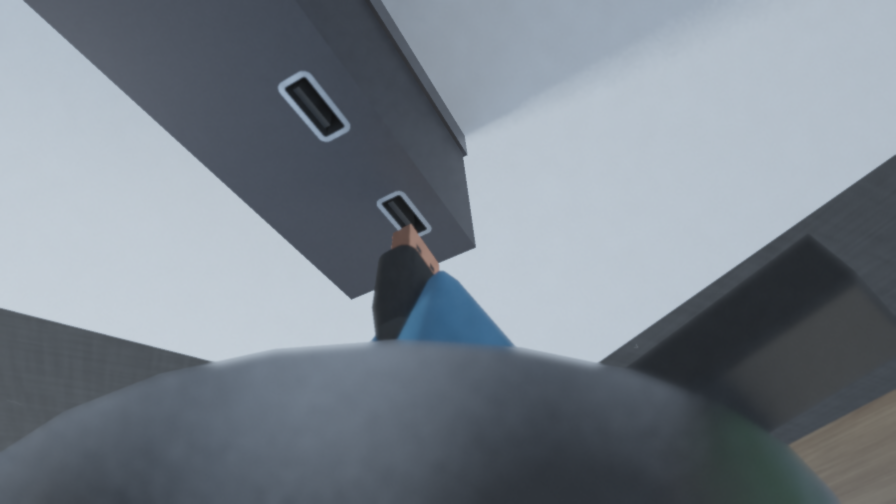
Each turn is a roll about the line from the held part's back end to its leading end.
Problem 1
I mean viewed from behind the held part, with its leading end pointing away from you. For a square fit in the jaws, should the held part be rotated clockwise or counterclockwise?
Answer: counterclockwise
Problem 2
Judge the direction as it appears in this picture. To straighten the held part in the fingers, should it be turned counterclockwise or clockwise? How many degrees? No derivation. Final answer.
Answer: 19 deg counterclockwise
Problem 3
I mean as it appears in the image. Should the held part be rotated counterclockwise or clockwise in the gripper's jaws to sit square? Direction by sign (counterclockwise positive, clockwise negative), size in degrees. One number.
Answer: +19
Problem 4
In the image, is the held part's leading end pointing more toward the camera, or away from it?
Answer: away
